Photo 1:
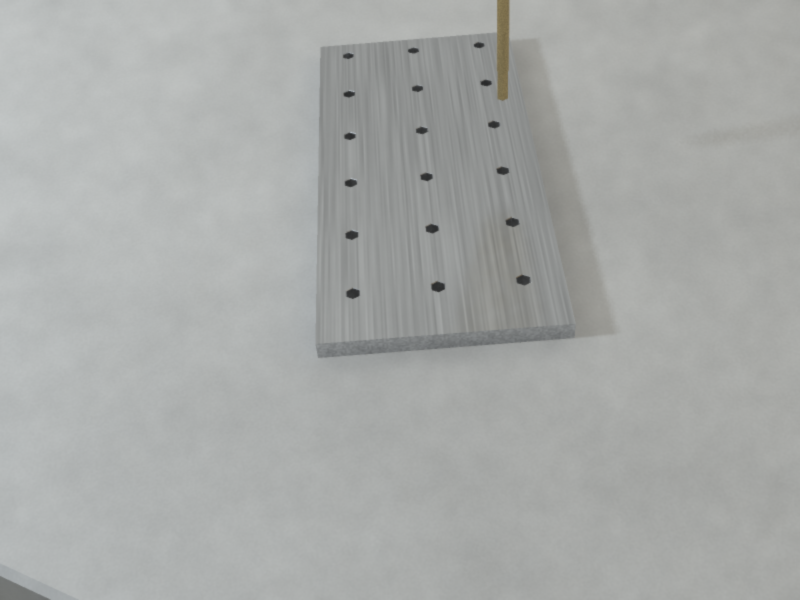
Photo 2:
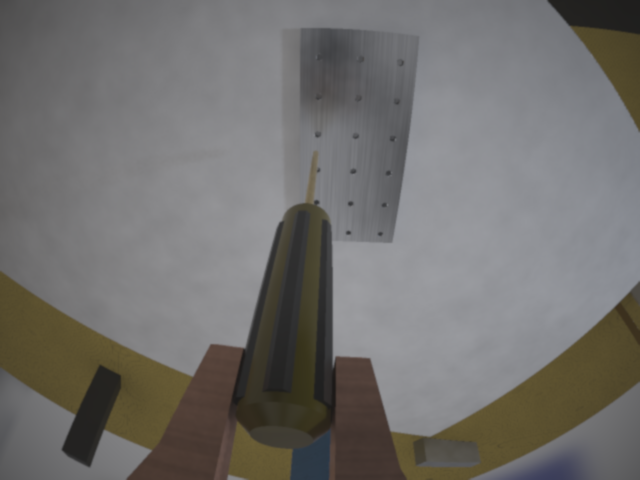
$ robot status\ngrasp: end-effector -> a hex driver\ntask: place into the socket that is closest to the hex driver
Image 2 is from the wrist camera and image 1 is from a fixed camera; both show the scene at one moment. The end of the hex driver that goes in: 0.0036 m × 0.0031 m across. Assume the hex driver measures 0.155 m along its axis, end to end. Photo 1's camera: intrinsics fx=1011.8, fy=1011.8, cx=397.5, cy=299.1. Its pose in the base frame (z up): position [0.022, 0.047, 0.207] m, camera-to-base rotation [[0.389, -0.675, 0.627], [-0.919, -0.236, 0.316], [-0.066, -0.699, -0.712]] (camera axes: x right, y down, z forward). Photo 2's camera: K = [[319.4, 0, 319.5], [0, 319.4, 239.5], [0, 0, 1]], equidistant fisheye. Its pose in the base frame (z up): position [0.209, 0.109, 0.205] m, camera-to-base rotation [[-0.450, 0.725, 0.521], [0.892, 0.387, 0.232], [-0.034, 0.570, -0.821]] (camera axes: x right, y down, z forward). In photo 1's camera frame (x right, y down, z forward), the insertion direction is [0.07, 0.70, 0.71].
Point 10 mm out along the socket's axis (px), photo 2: x=317, y=138
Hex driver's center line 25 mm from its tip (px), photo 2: x=313, y=167
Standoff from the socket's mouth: 24.4 mm
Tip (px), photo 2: x=315, y=153
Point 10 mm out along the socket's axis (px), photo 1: x=503, y=144
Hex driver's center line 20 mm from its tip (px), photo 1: x=502, y=40

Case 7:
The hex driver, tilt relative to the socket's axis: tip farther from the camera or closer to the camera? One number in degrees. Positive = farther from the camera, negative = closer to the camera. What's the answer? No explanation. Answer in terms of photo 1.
2.0

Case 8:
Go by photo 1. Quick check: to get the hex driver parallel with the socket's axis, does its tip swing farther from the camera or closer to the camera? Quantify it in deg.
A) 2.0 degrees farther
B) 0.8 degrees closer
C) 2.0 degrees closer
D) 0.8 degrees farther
C
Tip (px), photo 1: x=502, y=97

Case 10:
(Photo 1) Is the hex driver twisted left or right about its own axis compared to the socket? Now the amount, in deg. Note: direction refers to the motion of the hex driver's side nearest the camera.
Unclear from this view: probably between 8.0 degrees left and 25.0 degrees right. I'd look again from closer, or from another side.
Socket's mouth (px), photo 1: x=502, y=170
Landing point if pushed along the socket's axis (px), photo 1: x=501, y=162

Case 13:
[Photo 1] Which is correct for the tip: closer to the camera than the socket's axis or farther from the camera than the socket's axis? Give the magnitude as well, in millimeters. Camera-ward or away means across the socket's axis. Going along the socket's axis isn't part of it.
4.2 mm farther

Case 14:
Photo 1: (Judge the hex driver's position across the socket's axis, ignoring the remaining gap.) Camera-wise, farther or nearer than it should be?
Farther
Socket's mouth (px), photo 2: x=317, y=134

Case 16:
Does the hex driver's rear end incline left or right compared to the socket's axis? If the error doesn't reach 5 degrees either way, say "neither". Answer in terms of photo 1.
neither
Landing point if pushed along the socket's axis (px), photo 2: x=317, y=140

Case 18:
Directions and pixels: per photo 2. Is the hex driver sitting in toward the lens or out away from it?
out
